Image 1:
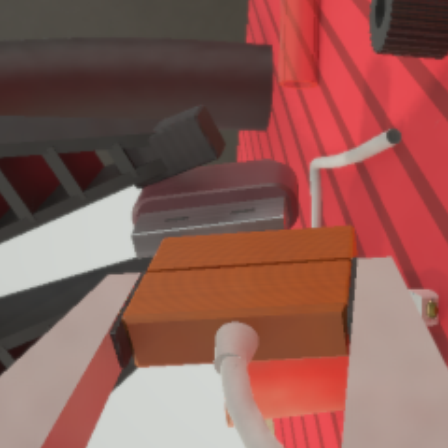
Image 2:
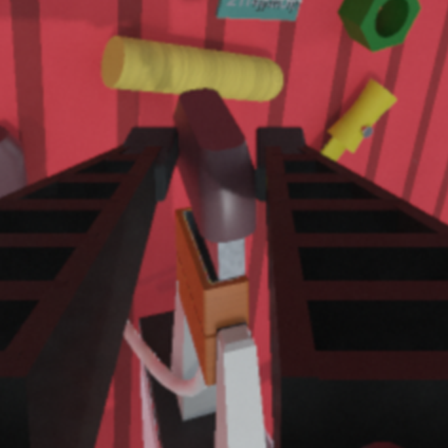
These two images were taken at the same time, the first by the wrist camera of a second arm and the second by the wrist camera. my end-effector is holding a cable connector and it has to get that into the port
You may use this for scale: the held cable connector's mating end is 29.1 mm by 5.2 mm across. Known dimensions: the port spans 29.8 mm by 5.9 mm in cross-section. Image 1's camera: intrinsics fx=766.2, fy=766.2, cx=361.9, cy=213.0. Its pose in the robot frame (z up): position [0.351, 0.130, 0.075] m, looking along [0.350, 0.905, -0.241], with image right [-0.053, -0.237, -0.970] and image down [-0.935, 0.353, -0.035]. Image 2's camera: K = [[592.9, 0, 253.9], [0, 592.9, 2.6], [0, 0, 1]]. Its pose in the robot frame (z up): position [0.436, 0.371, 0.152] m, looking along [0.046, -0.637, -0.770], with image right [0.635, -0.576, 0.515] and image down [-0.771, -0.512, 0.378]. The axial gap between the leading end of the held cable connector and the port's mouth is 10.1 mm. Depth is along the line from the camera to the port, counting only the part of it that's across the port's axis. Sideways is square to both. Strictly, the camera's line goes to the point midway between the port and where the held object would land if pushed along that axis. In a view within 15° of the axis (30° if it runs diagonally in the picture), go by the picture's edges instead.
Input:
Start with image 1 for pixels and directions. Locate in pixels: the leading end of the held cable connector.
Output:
[209, 237]

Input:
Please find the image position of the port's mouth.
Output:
[261, 255]

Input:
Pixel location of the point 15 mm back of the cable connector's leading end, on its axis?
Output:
[218, 205]

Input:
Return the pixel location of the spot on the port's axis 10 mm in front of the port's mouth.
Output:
[269, 228]

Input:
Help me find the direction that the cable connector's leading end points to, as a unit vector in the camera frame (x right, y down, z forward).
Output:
[0.07, 0.42, -0.90]

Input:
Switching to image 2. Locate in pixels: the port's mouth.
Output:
[208, 241]

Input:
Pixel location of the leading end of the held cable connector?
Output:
[214, 230]

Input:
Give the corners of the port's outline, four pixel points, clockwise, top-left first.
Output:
[183, 211], [205, 208], [237, 277], [210, 283]

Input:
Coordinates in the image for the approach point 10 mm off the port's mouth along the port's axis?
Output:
[207, 202]

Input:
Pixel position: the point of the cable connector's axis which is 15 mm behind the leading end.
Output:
[211, 169]

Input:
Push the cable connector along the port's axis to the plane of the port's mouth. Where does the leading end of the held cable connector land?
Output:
[215, 272]

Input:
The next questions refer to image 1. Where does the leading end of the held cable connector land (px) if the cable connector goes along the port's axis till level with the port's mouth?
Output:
[197, 265]

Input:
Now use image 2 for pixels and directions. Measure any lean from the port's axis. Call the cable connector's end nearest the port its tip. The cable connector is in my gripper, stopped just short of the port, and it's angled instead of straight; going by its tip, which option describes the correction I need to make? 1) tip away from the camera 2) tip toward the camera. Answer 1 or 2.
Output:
2

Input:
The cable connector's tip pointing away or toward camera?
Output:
away

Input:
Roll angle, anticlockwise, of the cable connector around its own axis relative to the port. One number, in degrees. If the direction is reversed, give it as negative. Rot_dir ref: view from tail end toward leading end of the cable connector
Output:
-0.3

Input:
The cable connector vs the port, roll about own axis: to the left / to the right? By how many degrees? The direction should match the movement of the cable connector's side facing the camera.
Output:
0.3° left

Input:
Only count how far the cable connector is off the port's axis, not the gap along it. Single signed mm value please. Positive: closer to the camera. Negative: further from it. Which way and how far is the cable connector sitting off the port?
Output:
11.7

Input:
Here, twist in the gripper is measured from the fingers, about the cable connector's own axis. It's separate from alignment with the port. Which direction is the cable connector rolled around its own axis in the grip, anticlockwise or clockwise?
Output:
anticlockwise

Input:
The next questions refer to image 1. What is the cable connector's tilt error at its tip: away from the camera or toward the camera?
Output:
The tip is off by 5.0° toward the camera.

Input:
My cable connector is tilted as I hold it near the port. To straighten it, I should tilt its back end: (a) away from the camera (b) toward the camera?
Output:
b
